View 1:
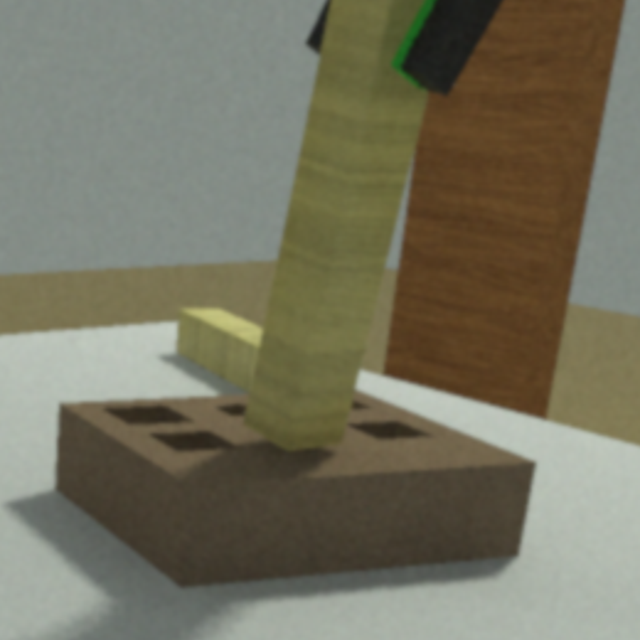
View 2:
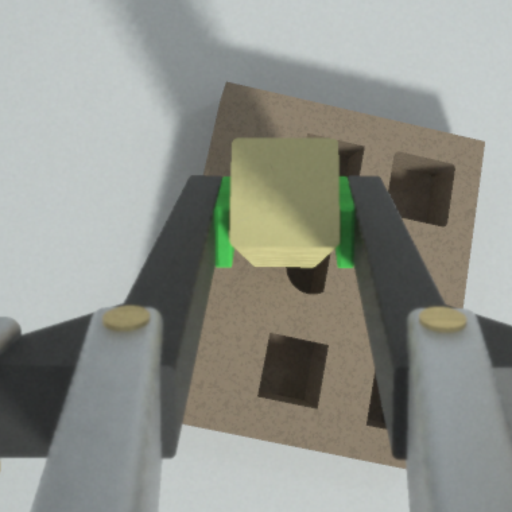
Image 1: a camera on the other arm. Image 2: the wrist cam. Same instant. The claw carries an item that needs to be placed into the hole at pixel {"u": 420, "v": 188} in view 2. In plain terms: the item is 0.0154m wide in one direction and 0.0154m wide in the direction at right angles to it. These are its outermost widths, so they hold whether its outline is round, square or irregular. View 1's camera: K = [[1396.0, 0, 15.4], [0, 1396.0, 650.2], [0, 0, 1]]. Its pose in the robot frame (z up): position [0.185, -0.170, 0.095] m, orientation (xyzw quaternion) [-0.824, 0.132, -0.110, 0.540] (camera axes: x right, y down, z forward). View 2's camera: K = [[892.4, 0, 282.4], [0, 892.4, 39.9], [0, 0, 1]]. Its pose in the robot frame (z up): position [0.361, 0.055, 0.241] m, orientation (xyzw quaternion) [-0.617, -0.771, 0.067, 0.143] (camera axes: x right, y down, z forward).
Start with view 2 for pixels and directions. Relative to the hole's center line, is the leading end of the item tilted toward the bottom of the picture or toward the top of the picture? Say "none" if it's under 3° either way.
none
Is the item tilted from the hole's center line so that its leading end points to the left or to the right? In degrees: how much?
8° right
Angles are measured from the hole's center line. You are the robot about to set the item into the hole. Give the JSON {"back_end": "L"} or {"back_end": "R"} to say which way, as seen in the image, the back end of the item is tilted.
{"back_end": "L"}
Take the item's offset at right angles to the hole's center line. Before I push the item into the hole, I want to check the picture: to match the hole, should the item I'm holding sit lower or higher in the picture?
higher
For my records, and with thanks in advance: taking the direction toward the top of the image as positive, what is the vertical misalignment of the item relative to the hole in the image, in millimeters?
-11.7 mm
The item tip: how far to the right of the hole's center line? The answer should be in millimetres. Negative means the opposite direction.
-35.1
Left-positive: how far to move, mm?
-35.1 mm
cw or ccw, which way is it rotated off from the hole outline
ccw
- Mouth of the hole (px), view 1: [147, 415]
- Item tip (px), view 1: [292, 433]
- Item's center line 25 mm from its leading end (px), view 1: [318, 317]
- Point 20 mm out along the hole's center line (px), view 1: [154, 326]
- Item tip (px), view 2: [284, 234]
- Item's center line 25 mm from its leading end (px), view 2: [284, 226]
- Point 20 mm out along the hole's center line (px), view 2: [445, 178]
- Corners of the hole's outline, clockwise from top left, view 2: [394, 150], [455, 164], [446, 228], [384, 214]
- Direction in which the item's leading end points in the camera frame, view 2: [0.00, 0.27, 0.96]
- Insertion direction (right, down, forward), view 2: [-0.14, 0.28, 0.95]
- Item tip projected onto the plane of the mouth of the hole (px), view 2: [283, 234]
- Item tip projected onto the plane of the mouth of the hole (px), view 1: [290, 446]
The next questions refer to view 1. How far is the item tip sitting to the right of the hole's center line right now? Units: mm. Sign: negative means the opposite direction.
31.6
